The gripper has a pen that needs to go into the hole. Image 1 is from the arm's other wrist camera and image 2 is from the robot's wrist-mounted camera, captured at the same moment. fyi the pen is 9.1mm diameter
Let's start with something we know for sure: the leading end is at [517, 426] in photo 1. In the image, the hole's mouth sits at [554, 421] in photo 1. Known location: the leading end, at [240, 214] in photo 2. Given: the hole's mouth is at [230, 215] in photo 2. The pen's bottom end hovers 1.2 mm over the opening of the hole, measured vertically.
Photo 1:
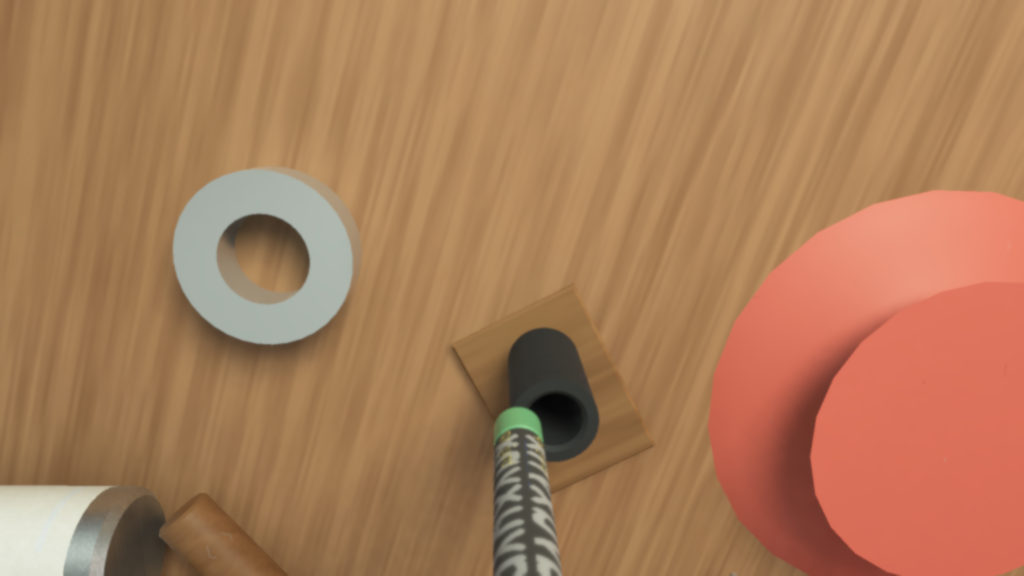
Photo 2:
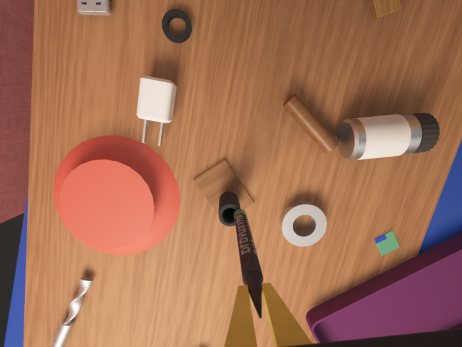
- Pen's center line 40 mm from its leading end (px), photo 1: [525, 554]
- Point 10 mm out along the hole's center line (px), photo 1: [559, 445]
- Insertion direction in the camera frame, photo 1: [-0.02, -0.24, 0.97]
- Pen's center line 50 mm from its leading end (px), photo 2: [246, 248]
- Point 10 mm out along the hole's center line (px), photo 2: [230, 220]
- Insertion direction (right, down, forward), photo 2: [-0.02, -0.20, 0.98]
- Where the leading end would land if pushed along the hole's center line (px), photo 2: [239, 213]
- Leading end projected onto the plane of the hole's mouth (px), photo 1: [517, 423]
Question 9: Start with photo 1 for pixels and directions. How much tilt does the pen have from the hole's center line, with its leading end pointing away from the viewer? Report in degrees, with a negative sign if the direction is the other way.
0
